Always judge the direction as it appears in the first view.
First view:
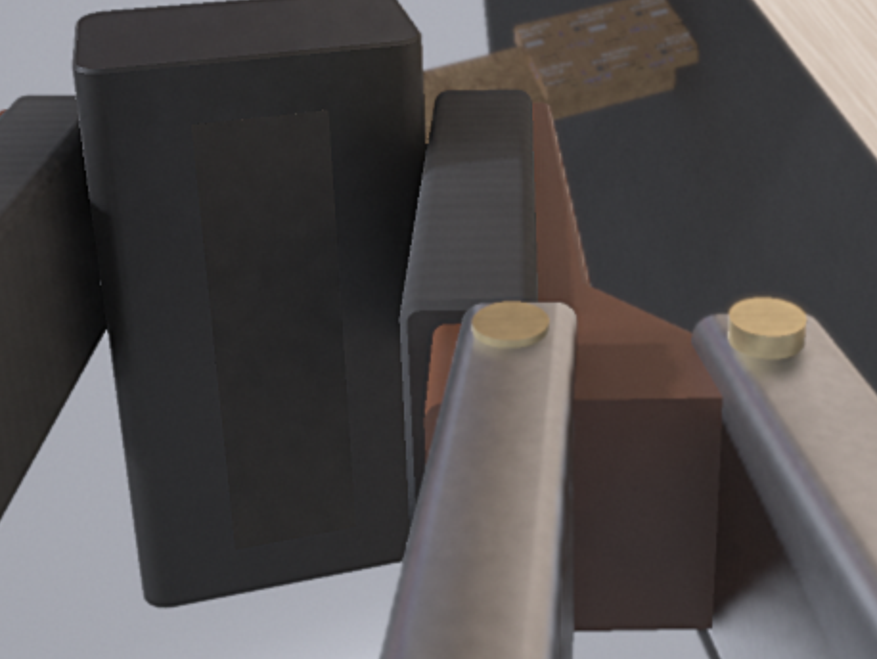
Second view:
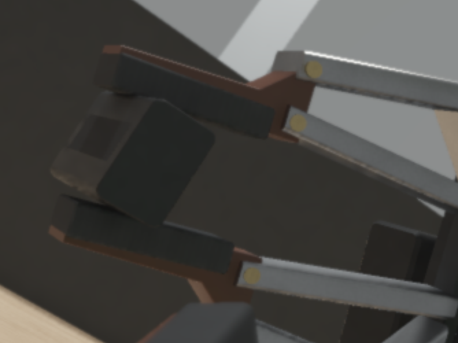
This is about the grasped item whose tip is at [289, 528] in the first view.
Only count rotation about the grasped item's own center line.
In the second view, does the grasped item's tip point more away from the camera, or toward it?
Toward

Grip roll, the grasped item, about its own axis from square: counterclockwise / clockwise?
Counterclockwise

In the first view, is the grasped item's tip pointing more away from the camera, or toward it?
Away

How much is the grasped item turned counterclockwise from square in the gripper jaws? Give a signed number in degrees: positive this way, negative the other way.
15
